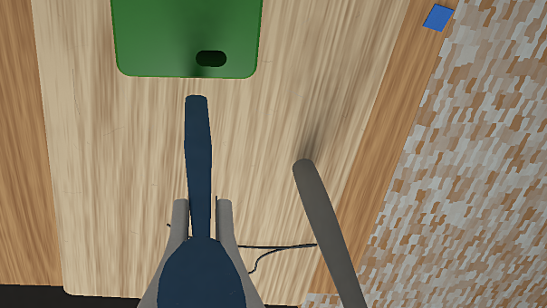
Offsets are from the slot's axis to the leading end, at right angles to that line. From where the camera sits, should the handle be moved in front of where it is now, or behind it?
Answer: in front

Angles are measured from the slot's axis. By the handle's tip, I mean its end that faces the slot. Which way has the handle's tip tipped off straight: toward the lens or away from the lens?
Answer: Away from the lens, by 2°.

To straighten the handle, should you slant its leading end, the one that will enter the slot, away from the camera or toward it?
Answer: toward

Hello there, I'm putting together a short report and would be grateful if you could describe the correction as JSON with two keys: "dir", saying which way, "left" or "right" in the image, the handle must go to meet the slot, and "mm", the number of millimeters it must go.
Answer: {"dir": "right", "mm": 9.2}

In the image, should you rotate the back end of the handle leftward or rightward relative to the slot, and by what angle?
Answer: Leftward, 2°

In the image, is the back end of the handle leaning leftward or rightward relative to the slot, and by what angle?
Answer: Rightward, 2°
